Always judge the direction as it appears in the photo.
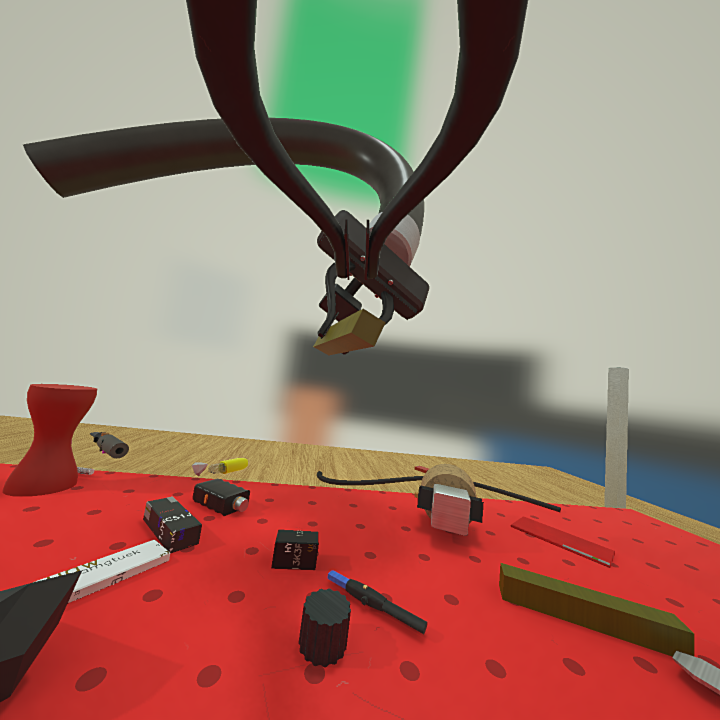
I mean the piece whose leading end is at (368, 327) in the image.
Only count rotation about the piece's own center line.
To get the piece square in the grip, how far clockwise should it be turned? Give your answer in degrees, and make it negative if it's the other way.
7
